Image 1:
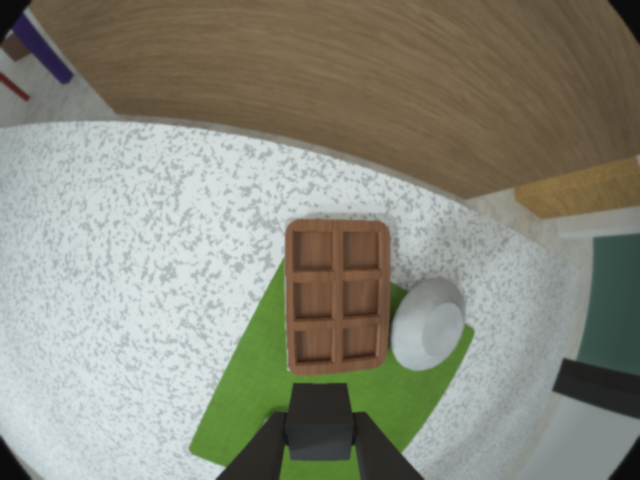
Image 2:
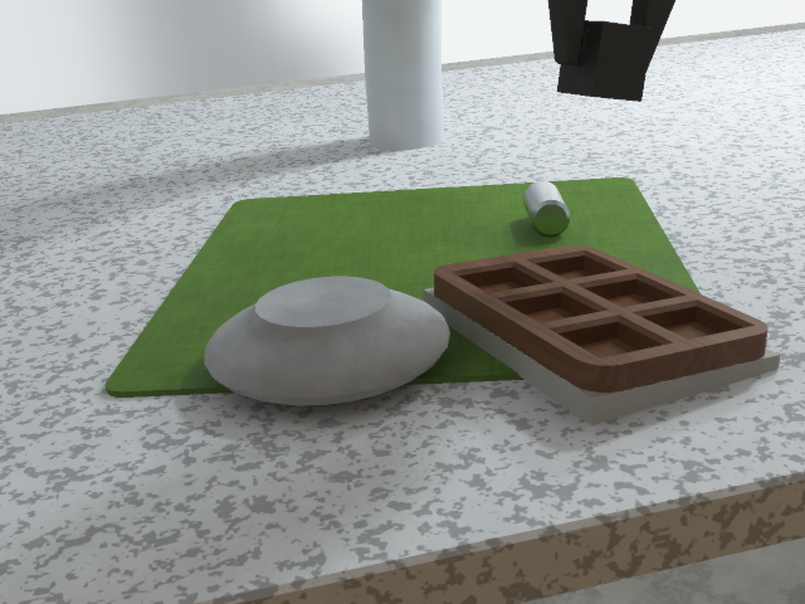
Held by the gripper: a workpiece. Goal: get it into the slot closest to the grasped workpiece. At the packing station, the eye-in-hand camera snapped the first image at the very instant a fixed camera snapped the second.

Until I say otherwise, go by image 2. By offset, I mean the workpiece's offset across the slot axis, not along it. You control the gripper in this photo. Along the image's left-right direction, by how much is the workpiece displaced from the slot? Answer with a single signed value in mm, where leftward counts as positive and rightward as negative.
-6.0 mm
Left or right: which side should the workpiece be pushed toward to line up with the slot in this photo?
left
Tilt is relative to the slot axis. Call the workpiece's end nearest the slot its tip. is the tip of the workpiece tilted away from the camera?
no
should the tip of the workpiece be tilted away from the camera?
yes
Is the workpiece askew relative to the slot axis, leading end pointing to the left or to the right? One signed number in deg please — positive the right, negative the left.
-5
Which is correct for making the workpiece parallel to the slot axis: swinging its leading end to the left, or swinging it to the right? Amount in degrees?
5° right
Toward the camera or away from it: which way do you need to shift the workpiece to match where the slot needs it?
Toward
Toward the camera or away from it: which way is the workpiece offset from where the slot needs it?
Away
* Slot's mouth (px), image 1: (314, 347)
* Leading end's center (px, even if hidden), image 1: (319, 402)
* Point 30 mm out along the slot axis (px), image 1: (320, 362)
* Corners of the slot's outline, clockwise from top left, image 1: (296, 331), (332, 330), (332, 361), (297, 364)
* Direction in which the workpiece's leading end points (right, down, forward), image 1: [0.00, 0.00, 1.00]
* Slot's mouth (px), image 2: (576, 264)
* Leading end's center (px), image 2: (598, 97)
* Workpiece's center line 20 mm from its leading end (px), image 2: (605, 52)
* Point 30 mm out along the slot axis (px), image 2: (579, 203)
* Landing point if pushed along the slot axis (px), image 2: (589, 261)
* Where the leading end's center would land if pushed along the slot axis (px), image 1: (305, 348)
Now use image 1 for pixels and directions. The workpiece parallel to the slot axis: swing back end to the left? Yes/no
No
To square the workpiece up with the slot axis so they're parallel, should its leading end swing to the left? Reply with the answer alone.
Yes
